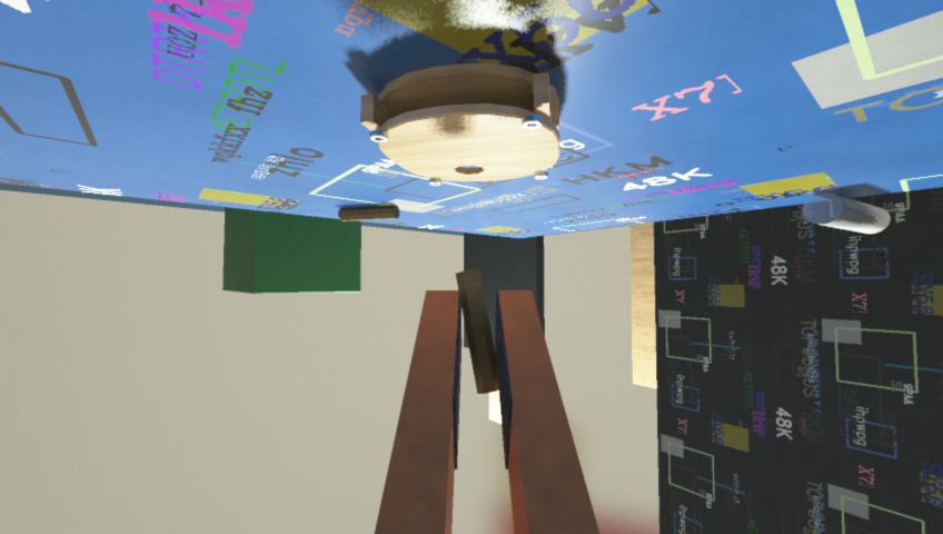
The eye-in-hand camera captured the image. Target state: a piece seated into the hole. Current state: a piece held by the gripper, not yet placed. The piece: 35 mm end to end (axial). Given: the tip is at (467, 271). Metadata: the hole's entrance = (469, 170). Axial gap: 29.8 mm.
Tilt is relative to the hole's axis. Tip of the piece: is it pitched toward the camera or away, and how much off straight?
Away, 5°
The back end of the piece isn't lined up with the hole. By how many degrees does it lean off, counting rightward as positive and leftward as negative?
+11°
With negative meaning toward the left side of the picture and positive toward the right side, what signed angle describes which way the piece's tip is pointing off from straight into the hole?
-11°
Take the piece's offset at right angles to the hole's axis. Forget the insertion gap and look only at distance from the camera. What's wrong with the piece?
Too far from the camera.
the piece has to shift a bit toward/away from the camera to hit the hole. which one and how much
toward, 3.3 mm
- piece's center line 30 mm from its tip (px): (486, 372)
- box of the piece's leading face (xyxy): [455, 269, 479, 274]
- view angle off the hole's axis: 74°
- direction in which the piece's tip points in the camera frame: [-0.18, -0.97, 0.13]
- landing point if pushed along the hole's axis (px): (467, 173)
